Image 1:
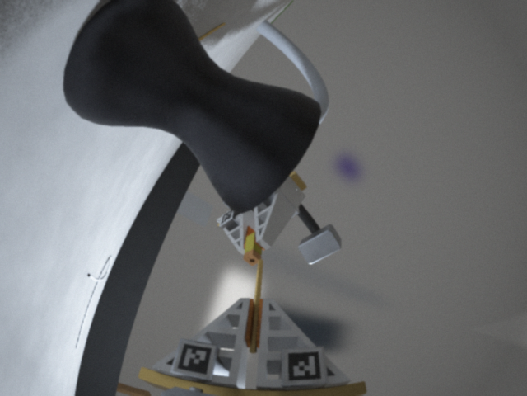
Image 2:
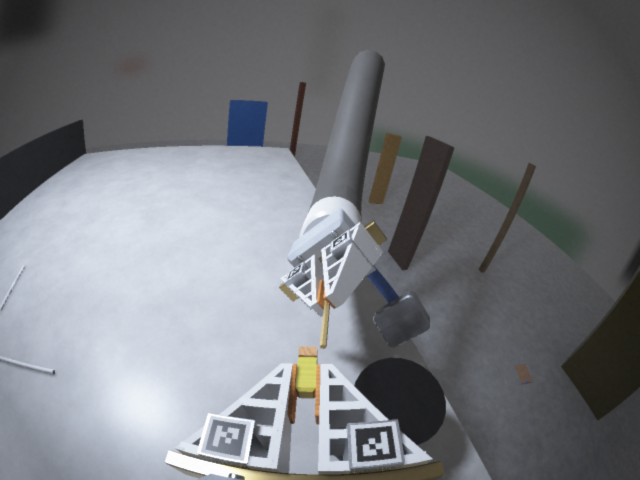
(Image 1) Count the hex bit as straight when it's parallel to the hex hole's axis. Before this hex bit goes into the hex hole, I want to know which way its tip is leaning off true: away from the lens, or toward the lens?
Away from the lens
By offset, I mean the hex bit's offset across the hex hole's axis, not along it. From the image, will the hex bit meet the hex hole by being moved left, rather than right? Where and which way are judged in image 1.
Yes
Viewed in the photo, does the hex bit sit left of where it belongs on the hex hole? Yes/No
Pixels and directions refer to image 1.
No
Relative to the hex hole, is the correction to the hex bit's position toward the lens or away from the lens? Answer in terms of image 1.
Away from the lens
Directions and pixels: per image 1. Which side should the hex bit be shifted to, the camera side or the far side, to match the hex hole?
The far side, 4.2 mm.
